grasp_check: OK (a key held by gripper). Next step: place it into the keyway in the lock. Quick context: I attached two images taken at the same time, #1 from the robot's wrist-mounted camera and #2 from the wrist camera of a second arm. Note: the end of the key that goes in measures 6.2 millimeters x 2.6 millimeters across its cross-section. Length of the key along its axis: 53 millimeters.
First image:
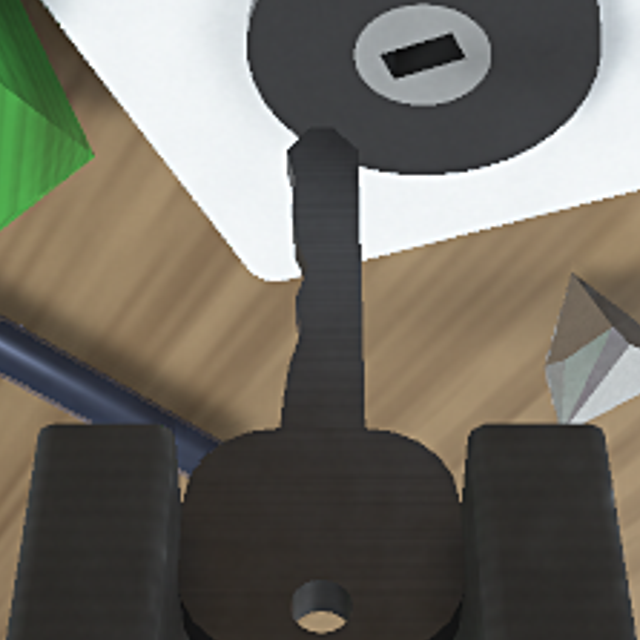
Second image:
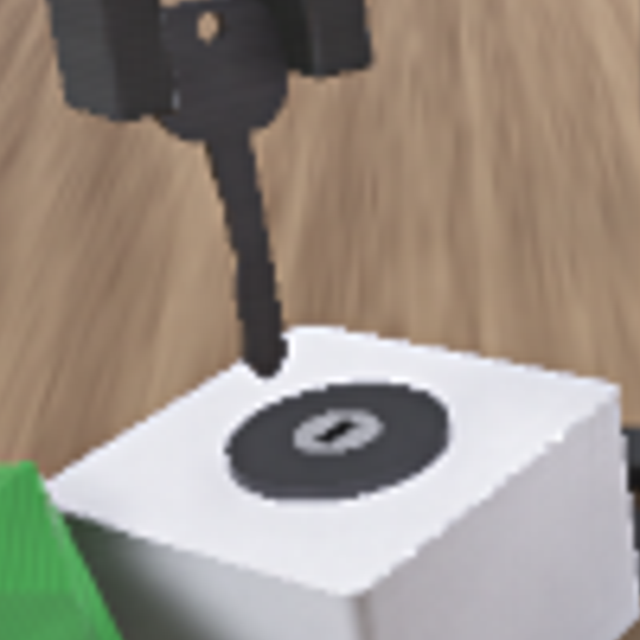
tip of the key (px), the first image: (321,139)
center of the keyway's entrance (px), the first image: (422,56)
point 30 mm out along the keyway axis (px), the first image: (418,324)
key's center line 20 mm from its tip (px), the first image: (321,305)
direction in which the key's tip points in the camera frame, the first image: [0.00, -0.72, 0.69]
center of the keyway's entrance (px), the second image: (337,431)
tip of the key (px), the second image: (267,377)
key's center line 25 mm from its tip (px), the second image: (237,201)
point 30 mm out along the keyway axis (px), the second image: (304,233)
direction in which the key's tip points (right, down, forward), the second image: [0.14, 0.97, 0.22]
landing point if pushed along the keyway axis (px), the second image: (280,450)
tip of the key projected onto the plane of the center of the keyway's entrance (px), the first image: (327,48)
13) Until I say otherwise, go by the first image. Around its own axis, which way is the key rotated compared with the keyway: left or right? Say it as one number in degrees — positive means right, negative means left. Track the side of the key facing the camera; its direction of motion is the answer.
25
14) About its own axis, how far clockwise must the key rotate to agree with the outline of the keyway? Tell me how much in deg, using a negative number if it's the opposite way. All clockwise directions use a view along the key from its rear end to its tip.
-25
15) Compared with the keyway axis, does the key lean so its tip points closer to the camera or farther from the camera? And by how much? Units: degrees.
7 degrees farther
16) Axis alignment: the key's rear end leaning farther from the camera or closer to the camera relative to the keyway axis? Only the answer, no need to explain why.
closer
